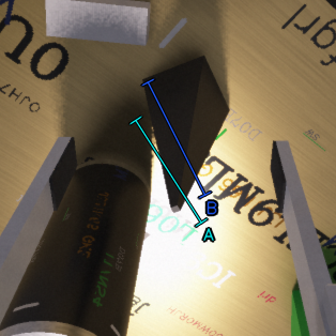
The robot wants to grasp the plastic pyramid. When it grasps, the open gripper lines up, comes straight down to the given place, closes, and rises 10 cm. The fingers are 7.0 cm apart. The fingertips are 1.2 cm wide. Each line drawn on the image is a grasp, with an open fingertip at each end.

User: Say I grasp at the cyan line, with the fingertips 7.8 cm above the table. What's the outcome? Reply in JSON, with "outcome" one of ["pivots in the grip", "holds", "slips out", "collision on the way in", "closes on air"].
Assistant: {"outcome": "holds"}
